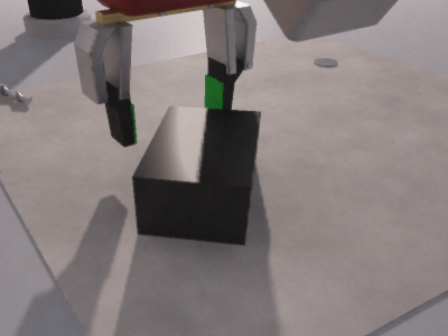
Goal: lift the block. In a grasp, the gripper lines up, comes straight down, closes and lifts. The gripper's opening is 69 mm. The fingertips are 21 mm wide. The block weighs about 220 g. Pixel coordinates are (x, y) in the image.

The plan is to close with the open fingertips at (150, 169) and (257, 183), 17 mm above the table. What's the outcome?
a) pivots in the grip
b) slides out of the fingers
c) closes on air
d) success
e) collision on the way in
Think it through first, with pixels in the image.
Way in: clear.
The fingers overlap it by 21 mm from their tips.
Width at the pads: 64 mm
Once gripped, the pads press on it about 5° from head-on.
Weight: about 220 g
Center of mass: (203, 168), 5 mm horizontally from the middle of where it's gripped
The pads can hold that.
Answer: d
